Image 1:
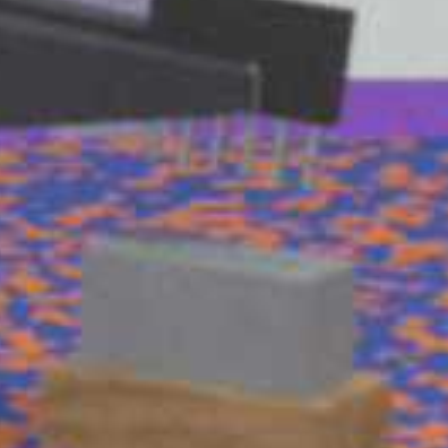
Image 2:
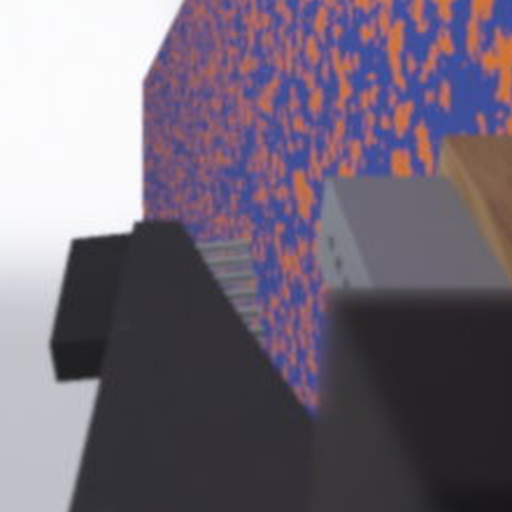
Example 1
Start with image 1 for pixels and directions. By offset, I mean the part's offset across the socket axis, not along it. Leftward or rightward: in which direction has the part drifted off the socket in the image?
Rightward
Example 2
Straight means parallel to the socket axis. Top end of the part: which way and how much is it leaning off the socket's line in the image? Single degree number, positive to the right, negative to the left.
8°
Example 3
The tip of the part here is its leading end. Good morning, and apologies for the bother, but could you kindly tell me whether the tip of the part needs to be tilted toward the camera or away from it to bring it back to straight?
Away
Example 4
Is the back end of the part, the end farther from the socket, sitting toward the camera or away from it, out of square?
Away from it
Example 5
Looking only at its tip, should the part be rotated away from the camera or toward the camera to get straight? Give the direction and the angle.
Away from the camera, 7°
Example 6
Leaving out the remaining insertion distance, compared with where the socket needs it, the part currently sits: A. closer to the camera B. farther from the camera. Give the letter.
A
